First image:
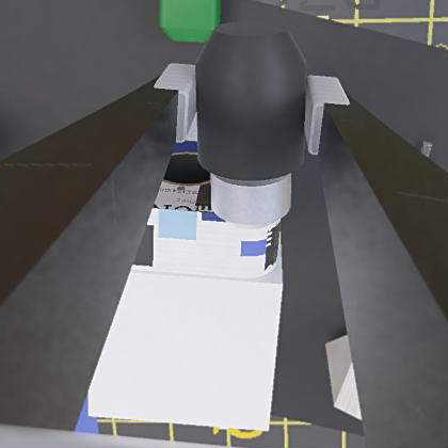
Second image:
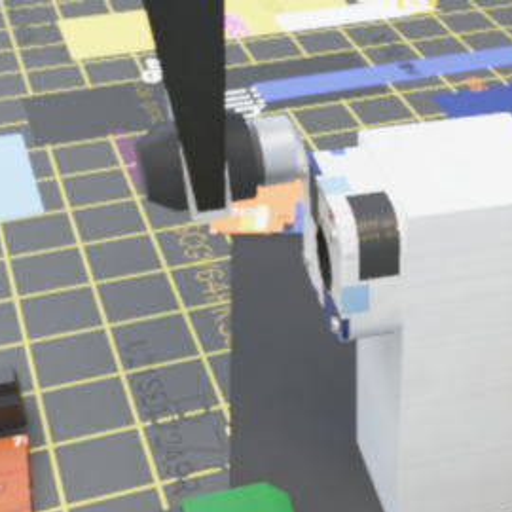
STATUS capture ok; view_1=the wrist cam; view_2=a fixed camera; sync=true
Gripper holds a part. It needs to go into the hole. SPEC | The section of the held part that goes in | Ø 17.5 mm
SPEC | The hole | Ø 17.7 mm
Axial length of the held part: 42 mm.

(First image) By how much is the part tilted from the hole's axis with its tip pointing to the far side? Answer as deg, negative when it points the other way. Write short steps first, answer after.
If it were straight, the part would be seen about 59° from end-on
It's seen about 59° from end-on
Its back end leans 59 - 59 = 0°
So: 0
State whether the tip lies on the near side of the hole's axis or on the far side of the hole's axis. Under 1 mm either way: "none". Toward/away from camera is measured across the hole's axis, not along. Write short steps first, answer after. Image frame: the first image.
The first image: tip at (250, 213), hole at (187, 168)
The second image: tip at (298, 147), hole at (323, 258)
Let g be the gap along the axis, d the offset away from the first image's camera, and s the offset to the right in the first image
s ≈ 15.9 mm
In the first image it looks -9.7 mm out along the axis: 0.89 g + 0.45 d - 0.03 s = -9.7
In the second image it looks -29.7 mm across the axis (down is positive): 0.86 d - 0.5 s = -29.7
Solving: g = 2.4 mm, d = -25.3 mm
So: Near side
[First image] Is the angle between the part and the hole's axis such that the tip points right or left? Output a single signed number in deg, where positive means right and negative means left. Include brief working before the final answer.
Tip at (250, 213)
30 mm back along its center line: (251, 84)
If it were straight, that would be at (260, 85)
The difference has a component of 9.5 px left
At about 4.83 px/mm, that's 9.5 / 4.83 = 2.0 mm
Its back end leans asin(2.0 / 30) = 4° that way, so its tip points right
So: 4
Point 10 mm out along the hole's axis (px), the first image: (189, 133)
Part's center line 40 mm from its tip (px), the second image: (148, 170)
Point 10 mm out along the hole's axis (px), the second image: (287, 263)
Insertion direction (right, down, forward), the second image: [0.96, -0.18, 0.21]
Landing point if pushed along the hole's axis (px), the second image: (306, 146)
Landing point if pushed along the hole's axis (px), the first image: (250, 222)
